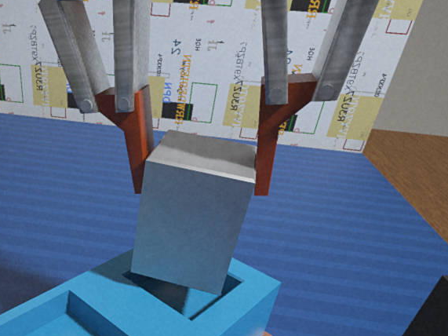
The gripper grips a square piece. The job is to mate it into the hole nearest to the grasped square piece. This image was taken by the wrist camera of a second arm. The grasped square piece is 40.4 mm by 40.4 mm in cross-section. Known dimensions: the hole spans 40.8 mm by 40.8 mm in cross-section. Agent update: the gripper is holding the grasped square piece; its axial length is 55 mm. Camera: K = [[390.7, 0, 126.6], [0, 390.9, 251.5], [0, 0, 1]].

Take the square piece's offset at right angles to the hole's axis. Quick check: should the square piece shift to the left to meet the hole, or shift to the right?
It should shift to the right.

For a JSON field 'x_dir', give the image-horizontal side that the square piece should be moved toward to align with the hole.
right

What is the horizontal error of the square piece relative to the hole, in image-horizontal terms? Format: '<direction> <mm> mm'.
left 2.0 mm

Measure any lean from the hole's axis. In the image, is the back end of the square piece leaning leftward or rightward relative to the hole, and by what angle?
Rightward, 3°

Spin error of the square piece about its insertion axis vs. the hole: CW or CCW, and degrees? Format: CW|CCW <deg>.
CCW 29

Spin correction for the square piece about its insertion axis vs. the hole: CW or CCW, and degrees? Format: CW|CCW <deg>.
CW 29

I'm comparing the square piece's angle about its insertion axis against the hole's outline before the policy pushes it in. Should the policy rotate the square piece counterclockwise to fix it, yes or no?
No.

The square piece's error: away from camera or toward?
Away from the camera.
